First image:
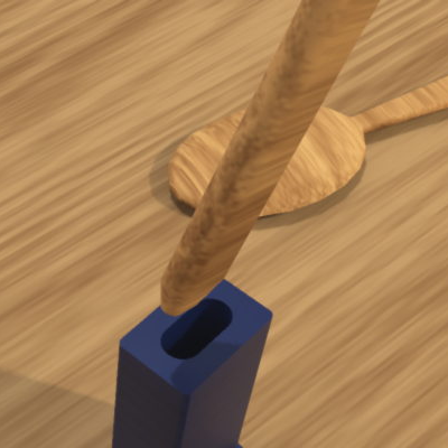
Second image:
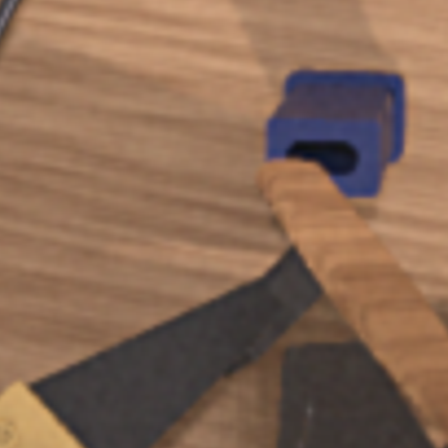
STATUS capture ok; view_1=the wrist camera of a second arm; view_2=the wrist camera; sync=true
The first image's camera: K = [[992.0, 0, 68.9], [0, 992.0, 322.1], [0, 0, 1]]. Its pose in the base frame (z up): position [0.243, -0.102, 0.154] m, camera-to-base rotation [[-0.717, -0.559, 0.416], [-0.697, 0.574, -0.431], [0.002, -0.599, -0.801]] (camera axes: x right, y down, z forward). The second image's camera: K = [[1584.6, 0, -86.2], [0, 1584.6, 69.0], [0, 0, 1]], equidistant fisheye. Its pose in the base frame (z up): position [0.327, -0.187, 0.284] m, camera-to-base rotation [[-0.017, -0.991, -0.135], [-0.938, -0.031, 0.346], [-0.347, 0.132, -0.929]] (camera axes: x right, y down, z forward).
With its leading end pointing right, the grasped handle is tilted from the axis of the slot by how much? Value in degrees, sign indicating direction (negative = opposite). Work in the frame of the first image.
-15
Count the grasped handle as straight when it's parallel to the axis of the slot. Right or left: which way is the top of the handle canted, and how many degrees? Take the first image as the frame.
Right, 15 degrees
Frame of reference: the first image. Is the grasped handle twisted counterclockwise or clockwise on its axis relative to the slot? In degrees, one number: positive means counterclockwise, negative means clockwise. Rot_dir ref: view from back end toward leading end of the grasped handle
0
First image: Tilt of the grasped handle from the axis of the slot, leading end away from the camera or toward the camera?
Toward
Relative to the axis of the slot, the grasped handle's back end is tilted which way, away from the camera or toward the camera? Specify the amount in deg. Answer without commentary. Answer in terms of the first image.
Away, 14°
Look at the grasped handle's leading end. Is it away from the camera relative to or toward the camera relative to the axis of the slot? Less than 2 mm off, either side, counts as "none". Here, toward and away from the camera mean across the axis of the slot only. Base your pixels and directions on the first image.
Toward
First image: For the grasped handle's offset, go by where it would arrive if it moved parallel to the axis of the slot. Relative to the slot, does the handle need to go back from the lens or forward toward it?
Back from the lens, 4 mm.
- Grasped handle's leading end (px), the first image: [179, 303]
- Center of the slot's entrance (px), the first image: [196, 328]
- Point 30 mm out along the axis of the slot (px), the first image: [228, 148]
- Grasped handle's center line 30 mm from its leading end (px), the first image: [301, 75]
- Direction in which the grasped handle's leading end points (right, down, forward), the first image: [-0.31, 0.70, 0.64]
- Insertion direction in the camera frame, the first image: [0.00, 0.60, 0.80]
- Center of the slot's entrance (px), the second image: [322, 157]
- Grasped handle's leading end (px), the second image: [282, 169]
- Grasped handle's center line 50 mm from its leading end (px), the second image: [379, 299]
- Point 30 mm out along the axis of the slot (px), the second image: [298, 201]
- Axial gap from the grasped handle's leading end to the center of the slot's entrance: 9 mm
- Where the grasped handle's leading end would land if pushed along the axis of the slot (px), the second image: [290, 156]
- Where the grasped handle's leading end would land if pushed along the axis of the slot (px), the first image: [172, 351]
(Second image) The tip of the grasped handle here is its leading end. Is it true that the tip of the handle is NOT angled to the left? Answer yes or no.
no
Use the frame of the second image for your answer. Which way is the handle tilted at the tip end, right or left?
Left
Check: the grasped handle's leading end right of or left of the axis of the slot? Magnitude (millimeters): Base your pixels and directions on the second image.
Left, 5 mm
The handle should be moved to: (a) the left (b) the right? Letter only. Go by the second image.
b
